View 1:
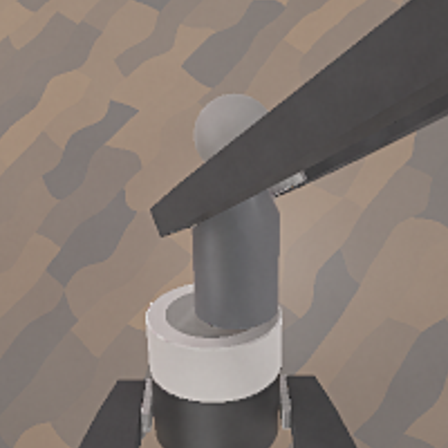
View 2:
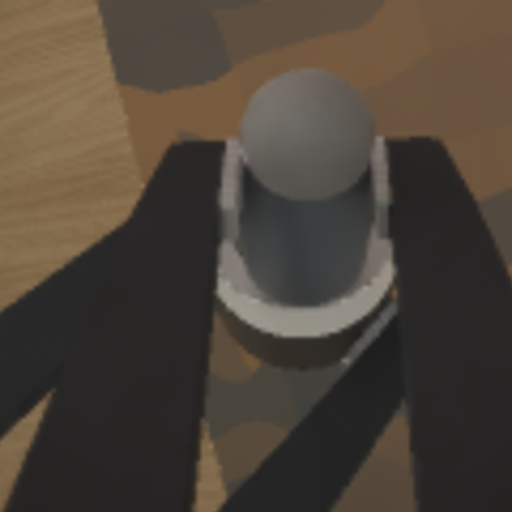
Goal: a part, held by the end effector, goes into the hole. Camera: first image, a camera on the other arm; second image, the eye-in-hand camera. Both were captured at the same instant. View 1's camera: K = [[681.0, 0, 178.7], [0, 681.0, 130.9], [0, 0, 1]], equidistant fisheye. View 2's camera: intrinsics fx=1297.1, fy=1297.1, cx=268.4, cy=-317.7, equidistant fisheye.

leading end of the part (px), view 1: (236, 310)
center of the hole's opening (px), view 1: (213, 312)
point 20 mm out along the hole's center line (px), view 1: (210, 222)
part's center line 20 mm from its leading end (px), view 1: (235, 215)
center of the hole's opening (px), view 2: (300, 216)
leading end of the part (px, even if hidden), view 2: (304, 251)
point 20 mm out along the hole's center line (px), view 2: (297, 157)
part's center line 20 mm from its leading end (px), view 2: (306, 191)
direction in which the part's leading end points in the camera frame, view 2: [0.01, 0.73, 0.69]
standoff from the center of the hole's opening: 3 mm
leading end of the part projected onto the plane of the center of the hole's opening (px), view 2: (305, 258)
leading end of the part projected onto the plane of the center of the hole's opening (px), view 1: (236, 322)
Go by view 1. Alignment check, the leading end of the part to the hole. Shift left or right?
left
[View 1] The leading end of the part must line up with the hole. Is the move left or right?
left
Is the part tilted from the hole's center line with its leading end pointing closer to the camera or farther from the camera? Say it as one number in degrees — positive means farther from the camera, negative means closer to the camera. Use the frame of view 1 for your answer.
-2
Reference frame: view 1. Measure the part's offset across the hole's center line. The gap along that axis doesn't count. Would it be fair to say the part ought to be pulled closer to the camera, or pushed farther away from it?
pushed
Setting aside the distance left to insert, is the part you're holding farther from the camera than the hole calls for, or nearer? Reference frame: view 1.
Nearer
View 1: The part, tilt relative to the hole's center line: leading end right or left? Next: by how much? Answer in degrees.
1° left
